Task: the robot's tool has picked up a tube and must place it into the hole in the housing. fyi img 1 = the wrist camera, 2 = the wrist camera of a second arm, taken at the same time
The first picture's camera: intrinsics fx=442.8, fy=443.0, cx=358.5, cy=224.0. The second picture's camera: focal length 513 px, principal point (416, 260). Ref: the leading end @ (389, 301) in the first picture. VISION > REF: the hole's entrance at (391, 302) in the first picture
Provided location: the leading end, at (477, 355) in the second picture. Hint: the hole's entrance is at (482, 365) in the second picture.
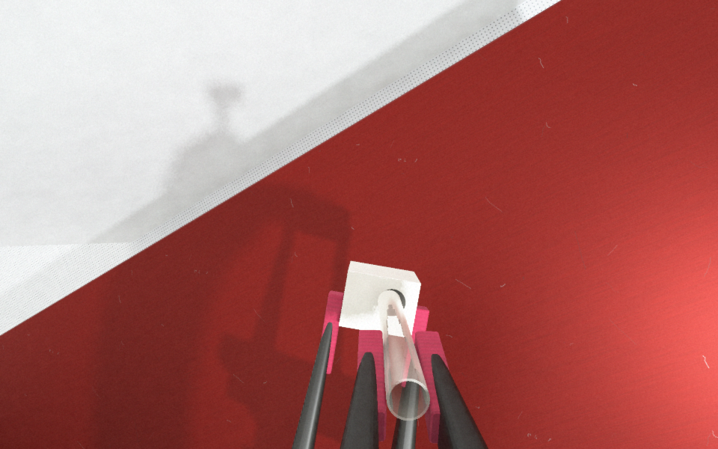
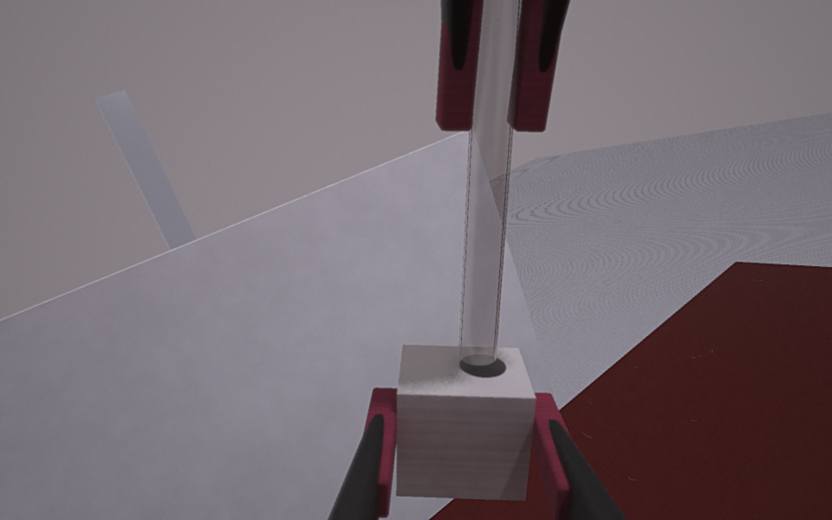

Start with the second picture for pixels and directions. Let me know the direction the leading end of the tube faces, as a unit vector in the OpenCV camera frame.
[-0.02, 0.95, 0.31]
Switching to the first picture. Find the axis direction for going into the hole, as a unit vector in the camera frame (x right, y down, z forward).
[0.02, -0.07, 1.00]
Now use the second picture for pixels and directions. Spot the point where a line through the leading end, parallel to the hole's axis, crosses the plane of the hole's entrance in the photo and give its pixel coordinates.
(476, 363)
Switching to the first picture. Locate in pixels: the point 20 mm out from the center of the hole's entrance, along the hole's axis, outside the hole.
(394, 313)
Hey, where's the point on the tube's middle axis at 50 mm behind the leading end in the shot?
(395, 334)
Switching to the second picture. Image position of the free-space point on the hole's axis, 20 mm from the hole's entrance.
(486, 301)
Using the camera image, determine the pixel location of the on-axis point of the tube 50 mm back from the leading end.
(487, 183)
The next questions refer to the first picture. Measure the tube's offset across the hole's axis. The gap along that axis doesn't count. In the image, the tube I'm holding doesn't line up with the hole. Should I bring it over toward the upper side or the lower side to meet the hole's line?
lower
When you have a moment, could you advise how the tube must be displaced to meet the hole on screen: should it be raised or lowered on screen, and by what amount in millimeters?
Lowered, 1.3 mm
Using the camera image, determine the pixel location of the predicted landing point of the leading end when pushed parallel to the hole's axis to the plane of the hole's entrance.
(388, 300)
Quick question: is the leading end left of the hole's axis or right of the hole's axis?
Left
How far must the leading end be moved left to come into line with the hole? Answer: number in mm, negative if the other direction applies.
-1.5
